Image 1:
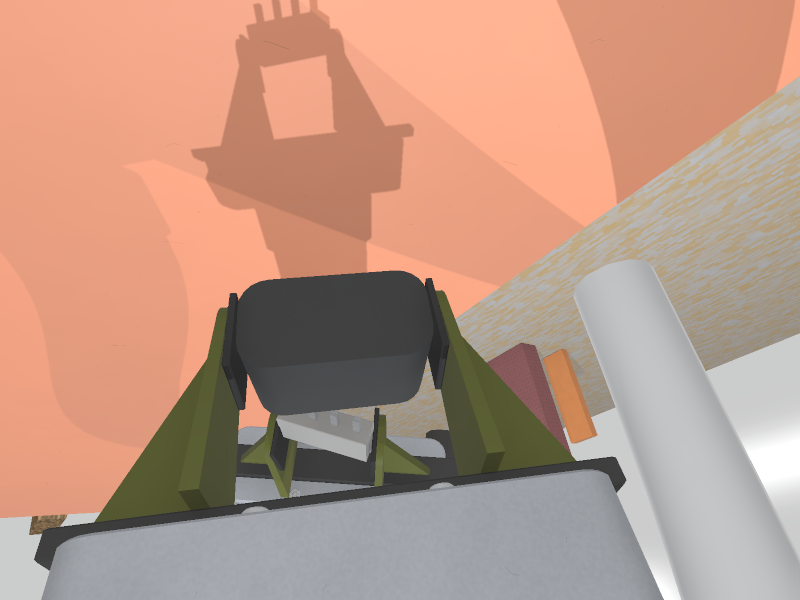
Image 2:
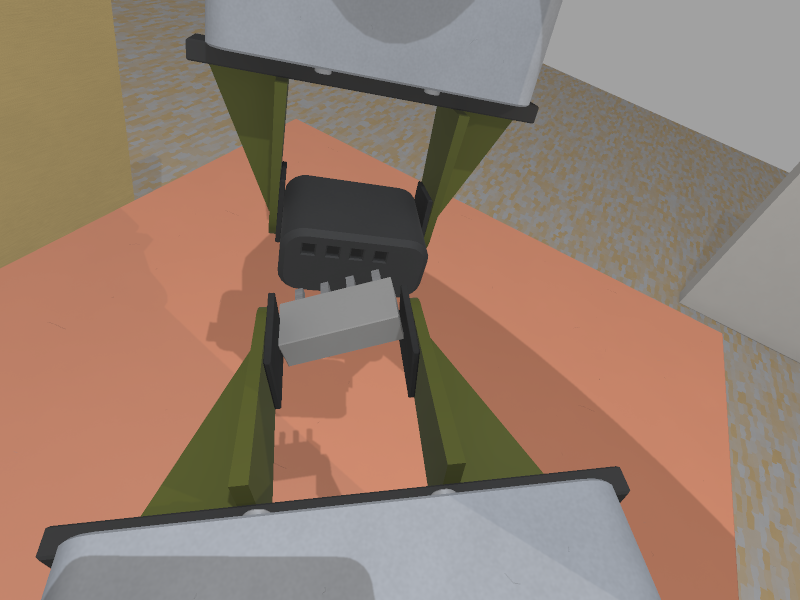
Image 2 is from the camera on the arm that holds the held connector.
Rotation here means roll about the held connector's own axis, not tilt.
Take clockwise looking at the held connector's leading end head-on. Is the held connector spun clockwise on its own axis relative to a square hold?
Yes
